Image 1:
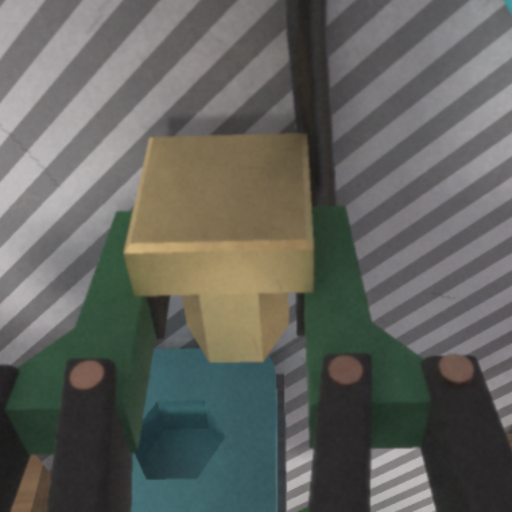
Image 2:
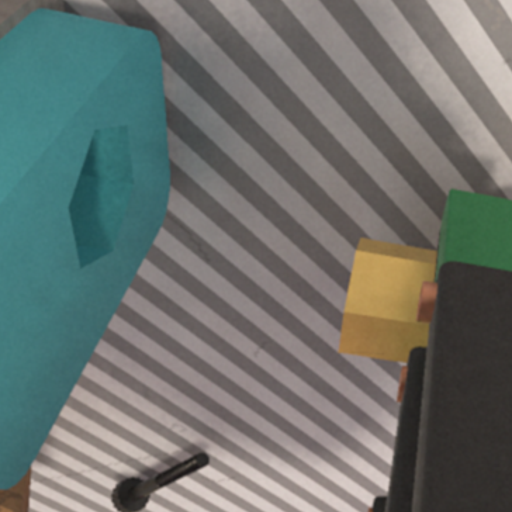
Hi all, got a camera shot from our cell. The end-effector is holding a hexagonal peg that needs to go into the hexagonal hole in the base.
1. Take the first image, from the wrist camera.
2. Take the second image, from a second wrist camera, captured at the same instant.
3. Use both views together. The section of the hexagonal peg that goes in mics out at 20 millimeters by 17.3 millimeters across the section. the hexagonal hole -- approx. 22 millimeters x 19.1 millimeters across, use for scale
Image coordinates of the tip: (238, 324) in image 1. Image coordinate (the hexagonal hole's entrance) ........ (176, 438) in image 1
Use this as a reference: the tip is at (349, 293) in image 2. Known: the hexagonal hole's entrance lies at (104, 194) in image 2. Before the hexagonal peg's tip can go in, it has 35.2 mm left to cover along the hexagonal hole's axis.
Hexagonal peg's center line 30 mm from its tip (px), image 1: (226, 213)
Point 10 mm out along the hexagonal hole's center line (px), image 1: (170, 414)
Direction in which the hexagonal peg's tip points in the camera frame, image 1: [0.03, 0.75, 0.66]
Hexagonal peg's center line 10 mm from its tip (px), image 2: (409, 303)
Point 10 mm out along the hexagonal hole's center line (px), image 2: (178, 207)
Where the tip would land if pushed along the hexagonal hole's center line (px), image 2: (127, 256)
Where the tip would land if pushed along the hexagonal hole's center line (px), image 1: (248, 420)

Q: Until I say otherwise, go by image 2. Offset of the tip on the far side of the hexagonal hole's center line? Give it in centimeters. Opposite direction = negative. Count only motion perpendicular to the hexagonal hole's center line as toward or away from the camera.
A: 1.43

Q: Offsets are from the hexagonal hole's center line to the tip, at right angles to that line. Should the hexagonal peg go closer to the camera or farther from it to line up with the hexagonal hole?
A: Closer

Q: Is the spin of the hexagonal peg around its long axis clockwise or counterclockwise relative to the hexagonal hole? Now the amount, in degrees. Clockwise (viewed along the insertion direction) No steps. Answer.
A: 0°

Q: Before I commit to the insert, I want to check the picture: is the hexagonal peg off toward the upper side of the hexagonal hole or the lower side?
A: It's off toward the lower side in the picture.
